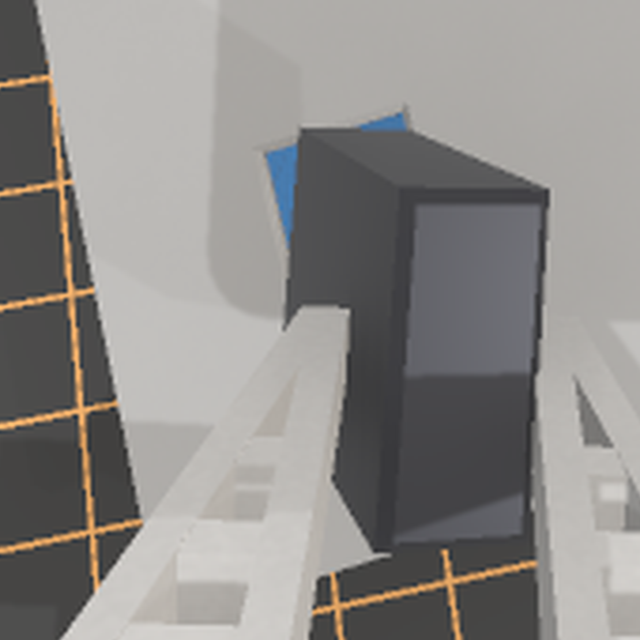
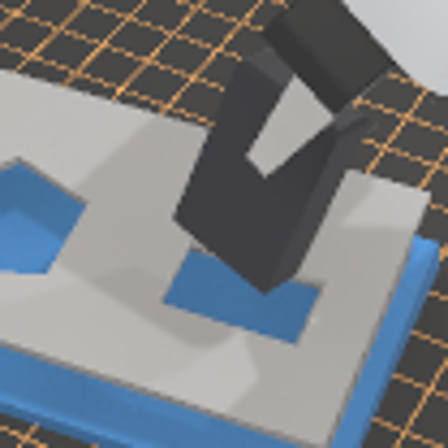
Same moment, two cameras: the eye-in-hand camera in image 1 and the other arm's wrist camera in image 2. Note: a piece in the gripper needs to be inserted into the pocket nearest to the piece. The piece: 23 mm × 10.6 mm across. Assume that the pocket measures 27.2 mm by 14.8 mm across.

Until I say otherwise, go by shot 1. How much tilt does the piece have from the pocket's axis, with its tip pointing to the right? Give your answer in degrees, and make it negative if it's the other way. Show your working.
Tip at [344, 254]
30 mm back along its center line: [433, 337]
If it were straight, that would be at [280, 271]
The difference has a component of 150.8 px to the right
At about 14.06 px/mm, that's 150.8 / 14.06 = 10.7 mm
Its back end leans asin(10.7 / 30) = 21° that way, so its tip points to the left
Answer: -21
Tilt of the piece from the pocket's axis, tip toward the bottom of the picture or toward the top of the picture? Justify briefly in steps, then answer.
Tip at [344, 254]
30 mm back along its center line: [433, 337]
If it were straight, that would be at [280, 271]
The difference has a component of 68.1 px toward the bottom of the picture
At about 14.86 px/mm, that's 68.1 / 14.86 = 4.6 mm
Its back end leans asin(4.6 / 30) = 9° that way, so its tip points toward the top of the picture
Answer: up
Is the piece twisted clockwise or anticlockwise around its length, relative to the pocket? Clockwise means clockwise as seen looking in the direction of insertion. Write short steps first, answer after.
Across its tip, its midline runs from [335, 372] to [352, 138]
Matched to the pocket, that would run from [371, 365] to [316, 143]
So it's rolled about 19° clockwise
Answer: clockwise
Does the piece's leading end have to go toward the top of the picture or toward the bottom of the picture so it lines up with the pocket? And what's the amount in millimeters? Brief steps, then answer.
Tip at [344, 254], pocket at [365, 265]
Gap along the axis ≈ 11.4 mm
Pushed straight in, it lands at [361, 249]
Its miss has a component of 15.7 px toward the top of the picture
Scale that way ≈ 10.44 px/mm
Offset = 15.7 / 10.44 = 1.5 mm
Answer: down, 1.5 mm
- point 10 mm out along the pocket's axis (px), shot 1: [350, 270]
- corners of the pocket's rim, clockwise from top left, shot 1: [261, 153], [401, 111], [474, 383], [327, 428]
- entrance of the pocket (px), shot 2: [240, 291]
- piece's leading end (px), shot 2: [232, 250]
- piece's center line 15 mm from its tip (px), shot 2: [260, 189]
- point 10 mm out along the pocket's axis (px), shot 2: [240, 257]
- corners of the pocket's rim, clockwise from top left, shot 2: [189, 242], [321, 283], [294, 342], [159, 299]
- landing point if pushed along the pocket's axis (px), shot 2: [233, 289]
